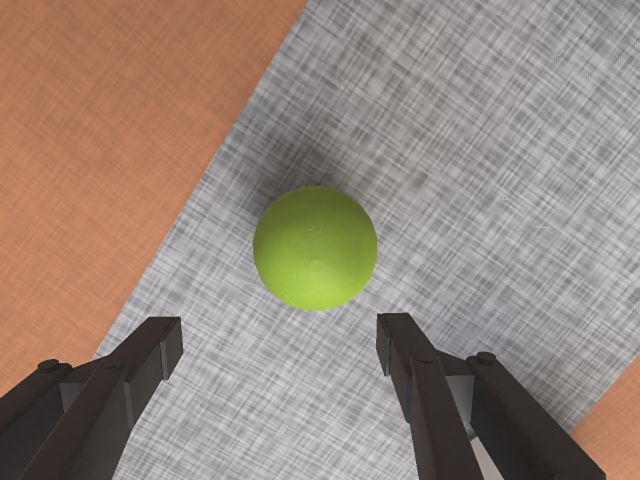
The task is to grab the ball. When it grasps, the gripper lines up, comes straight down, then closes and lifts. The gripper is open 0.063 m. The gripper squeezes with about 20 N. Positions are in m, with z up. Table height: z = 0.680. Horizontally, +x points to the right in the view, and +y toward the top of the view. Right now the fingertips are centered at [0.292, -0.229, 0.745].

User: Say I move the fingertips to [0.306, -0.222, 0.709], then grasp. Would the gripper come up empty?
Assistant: No.

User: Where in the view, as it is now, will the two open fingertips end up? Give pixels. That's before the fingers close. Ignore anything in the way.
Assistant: [240, 276] and [397, 274]

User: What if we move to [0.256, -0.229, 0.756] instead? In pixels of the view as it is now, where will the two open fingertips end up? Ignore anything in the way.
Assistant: [50, 350] and [261, 346]

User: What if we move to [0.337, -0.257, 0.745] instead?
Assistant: [320, 407] and [503, 403]
